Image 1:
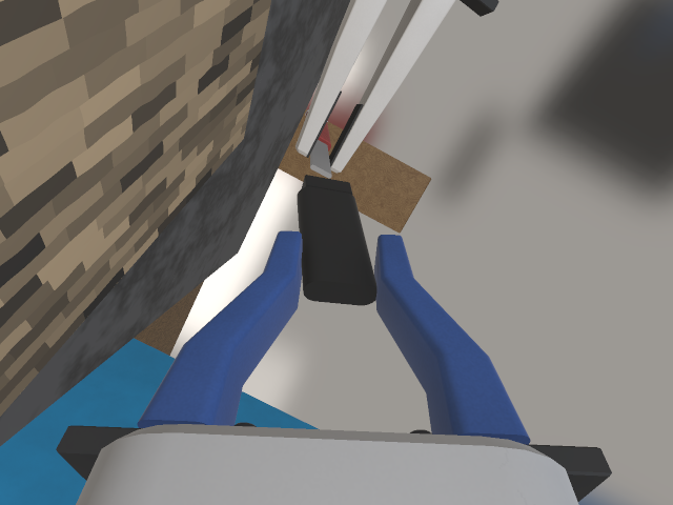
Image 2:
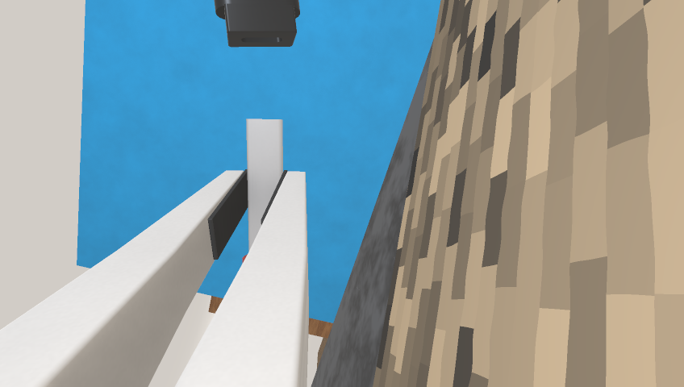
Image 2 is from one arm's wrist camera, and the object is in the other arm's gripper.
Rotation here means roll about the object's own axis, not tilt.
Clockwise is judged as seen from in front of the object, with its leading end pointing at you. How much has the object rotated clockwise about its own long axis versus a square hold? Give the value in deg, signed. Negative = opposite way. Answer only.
-14

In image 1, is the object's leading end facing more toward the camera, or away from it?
away

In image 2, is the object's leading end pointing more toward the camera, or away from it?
toward

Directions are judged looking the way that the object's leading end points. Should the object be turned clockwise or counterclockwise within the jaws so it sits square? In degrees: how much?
counterclockwise, 14 degrees
